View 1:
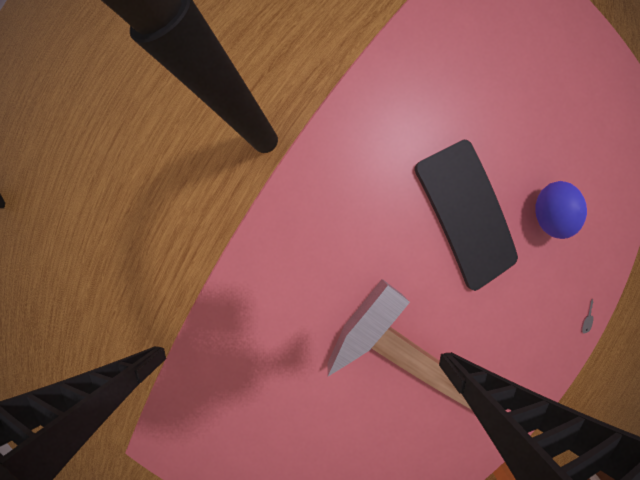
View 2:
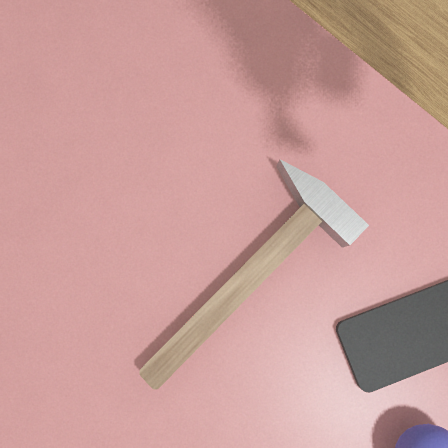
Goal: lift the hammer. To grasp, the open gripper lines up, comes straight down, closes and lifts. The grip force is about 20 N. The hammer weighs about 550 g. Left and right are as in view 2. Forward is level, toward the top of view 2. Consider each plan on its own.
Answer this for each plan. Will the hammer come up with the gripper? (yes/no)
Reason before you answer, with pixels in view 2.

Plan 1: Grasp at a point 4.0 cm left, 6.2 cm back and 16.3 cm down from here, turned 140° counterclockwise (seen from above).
Open fingertips: (305, 260) and (381, 190)
Their height above the table: 1.5 cm
Way in: clear.
The fingers overlap it by 1.2 cm from their tips.
Width at the pads: 2.7 cm
Once gripped, the pads press on it head-on.
Weight: about 550 g
Center of mass: (312, 217), 3.1 cm horizontally from the middle of where it's gripped
The pads can hold that.
Answer: yes

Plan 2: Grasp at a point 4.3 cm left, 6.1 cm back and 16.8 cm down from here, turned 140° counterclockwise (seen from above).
Open fingertips: (301, 259) and (376, 190)
Their height above the table: 1.1 cm
Way in: clear.
The fingers overlap it by 1.6 cm from their tips.
Width at the pads: 2.7 cm
Once gripped, the pads press on it head-on.
Weight: about 550 g
Center of mass: (312, 217), 2.8 cm horizontally from the middle of where it's gripped
The pads can hold that.
Answer: yes

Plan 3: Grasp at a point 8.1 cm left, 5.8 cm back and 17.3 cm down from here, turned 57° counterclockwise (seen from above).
Open fingertips: (260, 188) and (340, 256)
Their height above the table: 0.5 cm
Way in: clear.
The fingers overlap it by 1.5 cm from their tips.
Width at the pads: 2.4 cm
Once gripped, the pads press on it head-on.
Weight: about 550 g
Center of mass: (312, 217), 1.1 cm horizontally from the middle of where it's gripped
The pads can hold that.
Answer: yes

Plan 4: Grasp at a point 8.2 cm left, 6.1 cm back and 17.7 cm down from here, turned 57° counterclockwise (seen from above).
Open fingertips: (259, 192) and (338, 259)
Their height above the table: 0.2 cm
Way in: clear.
The fingers overlap it by 1.8 cm from their tips.
Width at the pads: 2.4 cm
Once gripped, the pads press on it head-on.
Weight: about 550 g
Center of mass: (312, 217), 1.4 cm horizontally from the middle of where it's gripped
The pads can hold that.
Answer: yes

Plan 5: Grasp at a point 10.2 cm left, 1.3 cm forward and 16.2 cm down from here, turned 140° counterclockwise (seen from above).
Open fingertips: (240, 184) and (316, 117)
Their height above the table: 1.7 cm
Way in: clear.
Between the pads: nothing. They close 0.5 cm to the side of it.
Answer: no

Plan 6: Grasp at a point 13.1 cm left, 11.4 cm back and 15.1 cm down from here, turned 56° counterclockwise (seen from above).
Open fingertips: (210, 241) and (294, 316)
Their height above the table: 2.8 cm
Way in: clear.
Between the pads: nothing. They close 0.8 cm short of it.
Answer: no
